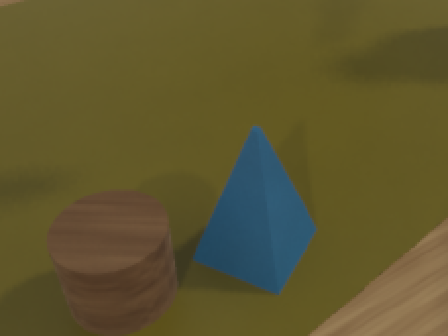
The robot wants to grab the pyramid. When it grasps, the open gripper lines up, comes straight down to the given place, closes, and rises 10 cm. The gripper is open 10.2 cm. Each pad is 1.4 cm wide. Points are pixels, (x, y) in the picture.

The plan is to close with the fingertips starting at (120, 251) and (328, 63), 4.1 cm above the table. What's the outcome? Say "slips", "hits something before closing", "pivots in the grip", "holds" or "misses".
holds
